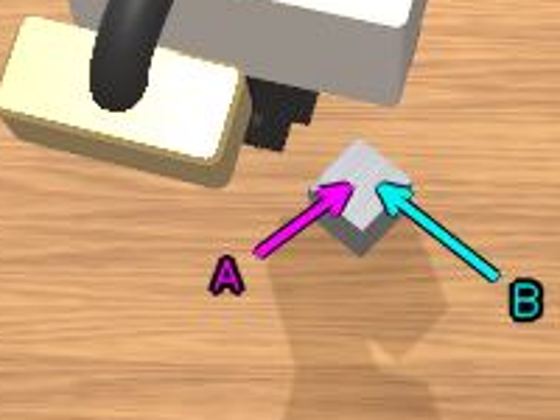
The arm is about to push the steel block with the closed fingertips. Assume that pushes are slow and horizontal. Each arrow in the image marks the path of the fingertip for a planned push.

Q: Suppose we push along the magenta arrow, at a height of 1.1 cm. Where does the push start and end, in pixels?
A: From [259, 252] to [346, 188]

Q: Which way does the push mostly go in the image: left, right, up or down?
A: right

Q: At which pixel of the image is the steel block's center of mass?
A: [360, 198]

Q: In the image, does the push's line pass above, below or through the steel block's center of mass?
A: Above it

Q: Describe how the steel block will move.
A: It slides, and turns clockwise by about 50° (seen from above).
